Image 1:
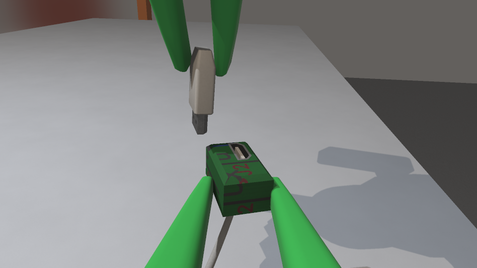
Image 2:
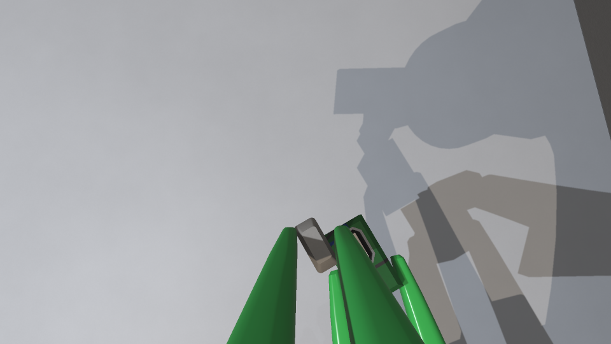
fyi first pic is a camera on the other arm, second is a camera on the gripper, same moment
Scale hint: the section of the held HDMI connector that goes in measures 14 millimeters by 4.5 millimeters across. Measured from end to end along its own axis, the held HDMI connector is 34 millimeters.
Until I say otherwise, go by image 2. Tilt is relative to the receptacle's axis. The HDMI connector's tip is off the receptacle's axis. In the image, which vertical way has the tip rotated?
Down

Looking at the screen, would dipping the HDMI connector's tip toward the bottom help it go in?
No

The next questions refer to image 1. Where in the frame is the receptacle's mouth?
[240, 150]

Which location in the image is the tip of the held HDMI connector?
[199, 128]

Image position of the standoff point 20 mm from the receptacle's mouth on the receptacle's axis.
[242, 106]

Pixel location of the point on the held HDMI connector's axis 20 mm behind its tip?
[201, 83]

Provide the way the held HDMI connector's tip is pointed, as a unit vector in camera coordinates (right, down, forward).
[-0.08, 0.93, 0.37]

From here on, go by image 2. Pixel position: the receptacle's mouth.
[360, 245]

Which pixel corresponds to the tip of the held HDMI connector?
[314, 245]

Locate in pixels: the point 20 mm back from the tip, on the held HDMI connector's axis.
[315, 245]

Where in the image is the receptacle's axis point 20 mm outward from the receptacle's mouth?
[366, 247]

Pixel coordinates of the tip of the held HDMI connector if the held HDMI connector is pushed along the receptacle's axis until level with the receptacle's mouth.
[315, 244]

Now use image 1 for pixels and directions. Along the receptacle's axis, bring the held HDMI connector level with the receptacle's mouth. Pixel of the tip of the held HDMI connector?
[199, 144]
